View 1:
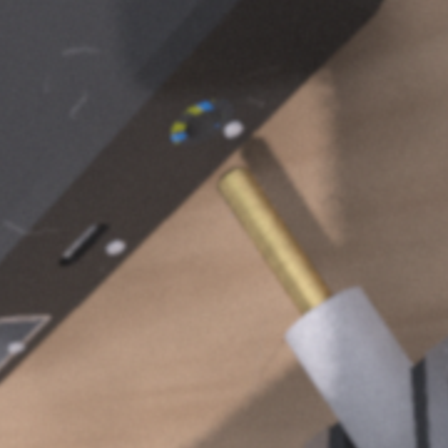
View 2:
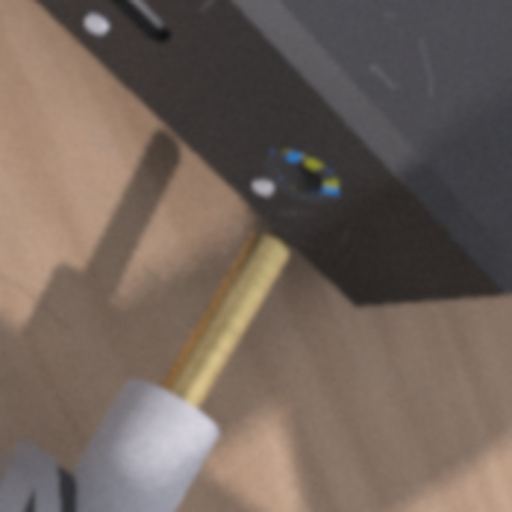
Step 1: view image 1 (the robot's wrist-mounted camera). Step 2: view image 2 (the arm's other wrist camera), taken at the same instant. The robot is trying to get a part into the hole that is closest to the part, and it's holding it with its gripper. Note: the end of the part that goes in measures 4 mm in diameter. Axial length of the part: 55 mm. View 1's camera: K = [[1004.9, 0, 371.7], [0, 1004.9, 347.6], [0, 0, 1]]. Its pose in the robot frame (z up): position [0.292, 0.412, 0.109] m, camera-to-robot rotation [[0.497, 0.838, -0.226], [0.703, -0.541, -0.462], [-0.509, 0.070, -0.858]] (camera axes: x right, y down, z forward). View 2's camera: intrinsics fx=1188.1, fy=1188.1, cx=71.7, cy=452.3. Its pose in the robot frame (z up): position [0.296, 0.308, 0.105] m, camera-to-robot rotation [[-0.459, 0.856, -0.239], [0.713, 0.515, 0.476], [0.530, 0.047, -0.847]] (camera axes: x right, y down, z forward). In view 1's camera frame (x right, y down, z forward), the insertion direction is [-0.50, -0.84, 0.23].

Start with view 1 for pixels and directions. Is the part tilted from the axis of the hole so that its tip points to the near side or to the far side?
Near side
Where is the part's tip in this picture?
(230, 174)
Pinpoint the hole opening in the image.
(202, 122)
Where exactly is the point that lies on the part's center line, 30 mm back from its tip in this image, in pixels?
(387, 408)
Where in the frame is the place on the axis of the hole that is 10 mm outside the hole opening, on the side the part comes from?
(245, 196)
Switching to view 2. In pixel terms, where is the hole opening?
(300, 177)
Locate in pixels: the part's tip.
(273, 240)
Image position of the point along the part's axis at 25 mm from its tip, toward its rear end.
(132, 475)
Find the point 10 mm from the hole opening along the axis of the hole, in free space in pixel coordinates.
(255, 266)
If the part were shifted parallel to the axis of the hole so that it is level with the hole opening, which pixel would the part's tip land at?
(306, 176)
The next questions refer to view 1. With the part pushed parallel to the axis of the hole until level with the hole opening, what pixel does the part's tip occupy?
(199, 121)
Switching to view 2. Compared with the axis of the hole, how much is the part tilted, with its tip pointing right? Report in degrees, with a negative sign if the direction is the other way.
4
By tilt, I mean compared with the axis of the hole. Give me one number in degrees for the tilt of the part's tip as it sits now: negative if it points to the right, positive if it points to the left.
-4°
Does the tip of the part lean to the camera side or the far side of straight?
It leans to the camera side, by 6°.
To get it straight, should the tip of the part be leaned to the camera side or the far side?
Lean it 6° to the far side.
